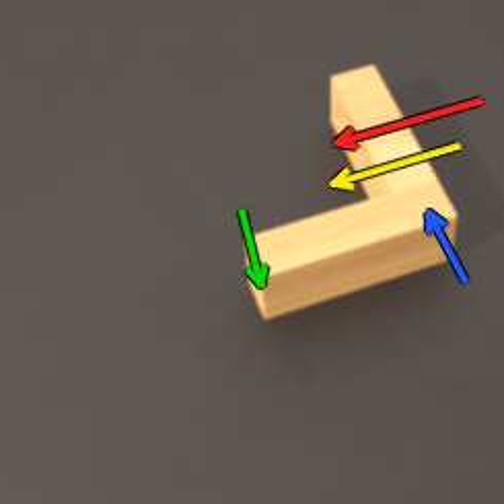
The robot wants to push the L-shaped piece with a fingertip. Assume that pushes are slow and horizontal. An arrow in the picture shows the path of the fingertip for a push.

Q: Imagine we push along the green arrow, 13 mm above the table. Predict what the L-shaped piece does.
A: It slides, and turns counterclockwise by about 15° (seen from above).
